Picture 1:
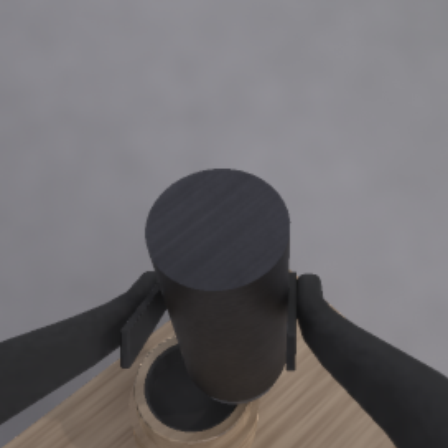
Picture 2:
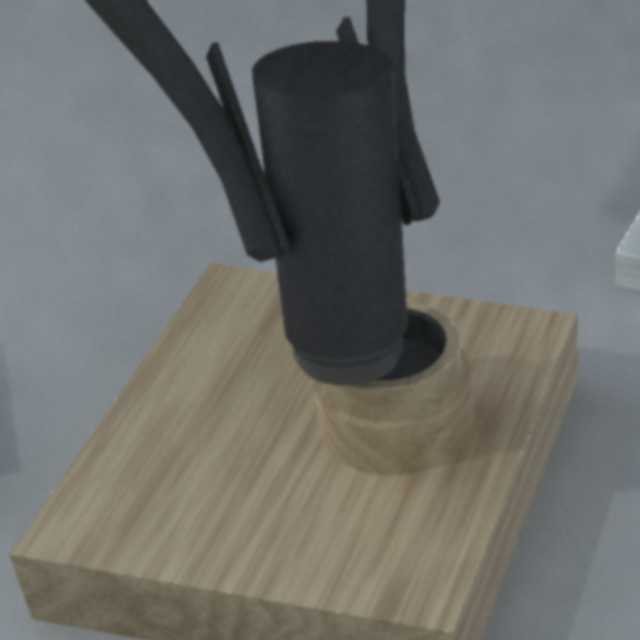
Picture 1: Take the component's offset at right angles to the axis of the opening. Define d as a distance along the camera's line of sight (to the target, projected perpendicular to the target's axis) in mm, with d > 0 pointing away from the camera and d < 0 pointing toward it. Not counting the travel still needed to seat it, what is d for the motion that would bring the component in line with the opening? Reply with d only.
-4
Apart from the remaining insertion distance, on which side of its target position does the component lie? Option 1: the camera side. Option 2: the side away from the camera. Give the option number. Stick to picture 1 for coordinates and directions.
2
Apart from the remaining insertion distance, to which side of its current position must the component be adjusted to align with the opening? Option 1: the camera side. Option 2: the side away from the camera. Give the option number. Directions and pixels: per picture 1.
1
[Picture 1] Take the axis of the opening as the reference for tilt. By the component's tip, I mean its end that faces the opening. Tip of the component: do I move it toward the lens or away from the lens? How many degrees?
Toward the lens, 5.0°
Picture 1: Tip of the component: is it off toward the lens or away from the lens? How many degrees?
Away from the lens, 5.0°
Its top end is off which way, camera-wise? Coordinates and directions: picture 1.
Toward the camera.
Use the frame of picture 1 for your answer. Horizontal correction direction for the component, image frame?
left
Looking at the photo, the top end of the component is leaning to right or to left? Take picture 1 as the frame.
left
